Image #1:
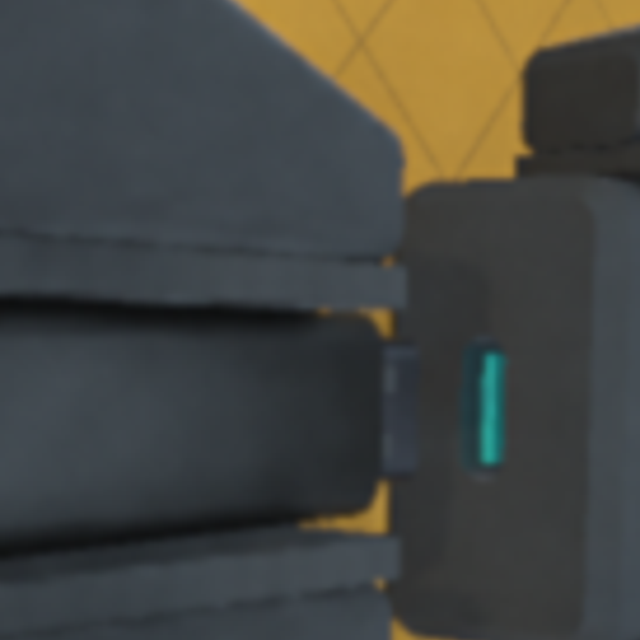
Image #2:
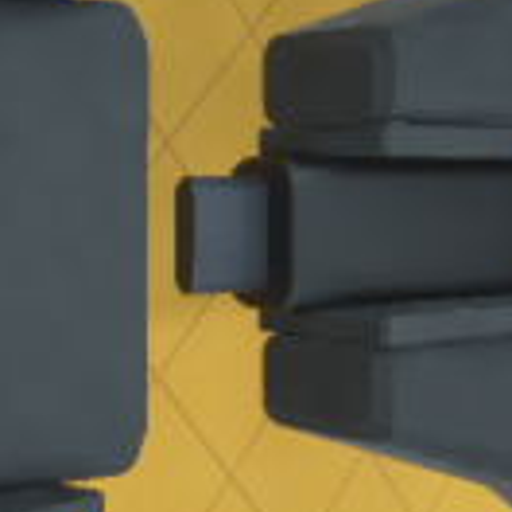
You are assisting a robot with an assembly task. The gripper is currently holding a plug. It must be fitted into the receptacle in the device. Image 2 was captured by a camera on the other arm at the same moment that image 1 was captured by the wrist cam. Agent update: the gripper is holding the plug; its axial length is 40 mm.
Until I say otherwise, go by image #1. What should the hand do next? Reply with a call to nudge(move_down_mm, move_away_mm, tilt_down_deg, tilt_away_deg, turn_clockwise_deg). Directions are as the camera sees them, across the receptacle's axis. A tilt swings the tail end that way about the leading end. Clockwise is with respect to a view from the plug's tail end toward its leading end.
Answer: nudge(0.0, 0.0, 0, 0, 0)
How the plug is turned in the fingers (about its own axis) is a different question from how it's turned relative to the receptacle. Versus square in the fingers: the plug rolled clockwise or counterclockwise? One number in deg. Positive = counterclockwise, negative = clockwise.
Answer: 0
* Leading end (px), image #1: (402, 410)
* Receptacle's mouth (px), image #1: (482, 408)
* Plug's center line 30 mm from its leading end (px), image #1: (23, 423)
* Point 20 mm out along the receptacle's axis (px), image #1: (287, 414)
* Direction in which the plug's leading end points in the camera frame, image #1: [0.57, 0.01, 0.82]
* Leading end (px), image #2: (183, 236)
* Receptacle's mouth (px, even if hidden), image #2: (79, 238)
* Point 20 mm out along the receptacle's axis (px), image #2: (300, 232)
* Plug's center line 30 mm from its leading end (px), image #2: (471, 226)
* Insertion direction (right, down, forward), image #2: [-0.83, -0.01, -0.56]
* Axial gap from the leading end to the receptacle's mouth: 8.9 mm
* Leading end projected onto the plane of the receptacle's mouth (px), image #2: (78, 238)
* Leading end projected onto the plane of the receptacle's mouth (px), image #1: (481, 407)
